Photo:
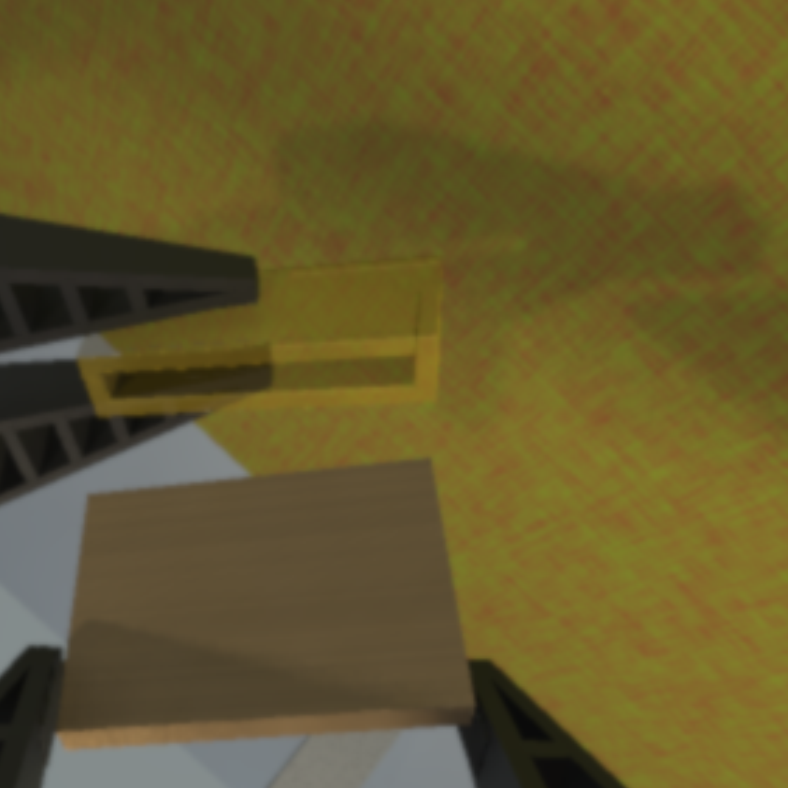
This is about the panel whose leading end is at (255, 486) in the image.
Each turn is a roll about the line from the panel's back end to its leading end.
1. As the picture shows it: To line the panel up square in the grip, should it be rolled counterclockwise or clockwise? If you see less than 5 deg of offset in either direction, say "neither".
clockwise
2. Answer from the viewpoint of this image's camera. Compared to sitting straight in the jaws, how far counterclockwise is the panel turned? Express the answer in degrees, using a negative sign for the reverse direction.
10
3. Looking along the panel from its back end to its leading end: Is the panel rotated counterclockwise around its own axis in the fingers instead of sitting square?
yes
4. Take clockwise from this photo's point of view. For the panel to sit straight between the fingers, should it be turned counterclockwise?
no
